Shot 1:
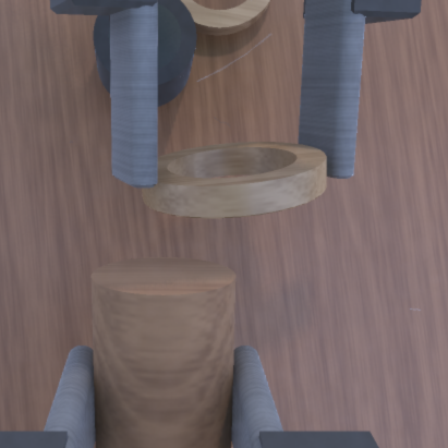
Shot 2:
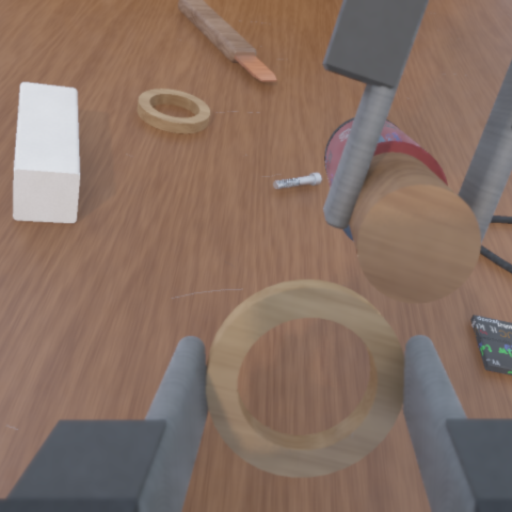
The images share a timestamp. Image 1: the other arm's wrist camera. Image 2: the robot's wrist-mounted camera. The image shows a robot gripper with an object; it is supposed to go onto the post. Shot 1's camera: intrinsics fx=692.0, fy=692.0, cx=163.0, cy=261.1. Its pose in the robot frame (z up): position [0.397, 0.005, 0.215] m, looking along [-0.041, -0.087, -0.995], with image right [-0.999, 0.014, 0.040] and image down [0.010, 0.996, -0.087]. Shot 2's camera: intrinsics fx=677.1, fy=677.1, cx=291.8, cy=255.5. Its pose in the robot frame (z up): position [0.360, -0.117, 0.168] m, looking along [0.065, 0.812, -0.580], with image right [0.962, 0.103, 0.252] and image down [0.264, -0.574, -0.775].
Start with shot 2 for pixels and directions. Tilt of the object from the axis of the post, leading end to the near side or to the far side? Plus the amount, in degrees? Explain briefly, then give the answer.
Leading end at [303, 372]
10 mm back along its center line: [310, 393]
If it were straight, that would be at [303, 397]
The difference has a component of 2.3 px to the near side
At about 4.98 px/mm, that's 2.3 / 4.98 = 0.5 mm
Its rear end leans asin(0.5 / 10) = 3° that way, so its leading end points to the far side
Answer: 3° to the far side

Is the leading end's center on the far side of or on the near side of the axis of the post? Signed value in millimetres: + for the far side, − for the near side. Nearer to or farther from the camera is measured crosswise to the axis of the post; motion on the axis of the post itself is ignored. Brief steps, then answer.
Shot 2: leading end at [303, 372], post at [418, 245]
Shot 1: leading end at [233, 190], post at [163, 274]
Let g be the gap along the axis, d the offset away from shot 2's camera, and s the offset to the right in shot 2
s ≈ -27.7 mm
In shot 2 it looks 10.3 mm out along the axis: 0.32 g + 0.9 d + 0.3 s = 10.3
In shot 1 it looks 17.4 mm out along the axis: 0.97 g + 0.22 d - 0.14 s = 17.4
Solving: g = 10.1 mm, d = 17.1 mm
Answer: 17.1
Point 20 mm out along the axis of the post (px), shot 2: [437, 277]
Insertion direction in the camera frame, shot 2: [0.02, -0.29, 0.96]
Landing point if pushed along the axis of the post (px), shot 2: [303, 350]
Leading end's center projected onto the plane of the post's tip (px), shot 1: [232, 238]
